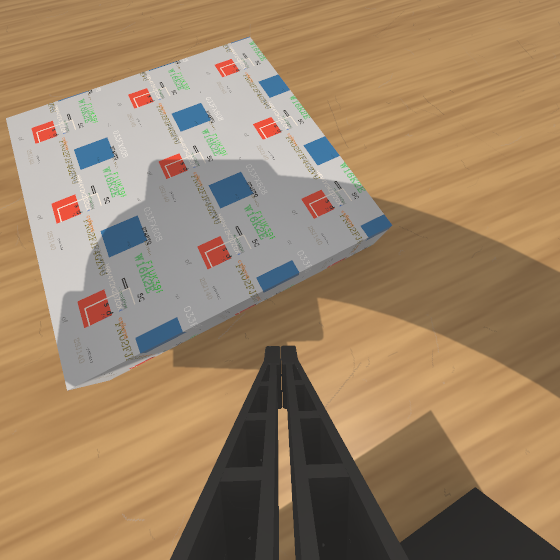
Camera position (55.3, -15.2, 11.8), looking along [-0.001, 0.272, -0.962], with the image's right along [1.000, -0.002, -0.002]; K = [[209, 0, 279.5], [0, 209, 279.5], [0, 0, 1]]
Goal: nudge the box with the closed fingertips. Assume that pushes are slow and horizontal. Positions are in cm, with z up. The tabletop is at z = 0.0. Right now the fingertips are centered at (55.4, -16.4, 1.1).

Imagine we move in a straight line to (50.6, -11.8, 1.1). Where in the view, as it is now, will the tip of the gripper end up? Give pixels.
(190, 273)

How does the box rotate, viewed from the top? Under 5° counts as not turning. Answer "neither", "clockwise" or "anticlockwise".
clockwise

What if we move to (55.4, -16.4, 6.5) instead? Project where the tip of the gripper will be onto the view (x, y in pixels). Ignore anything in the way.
(285, 394)

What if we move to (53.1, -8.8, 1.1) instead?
(240, 223)
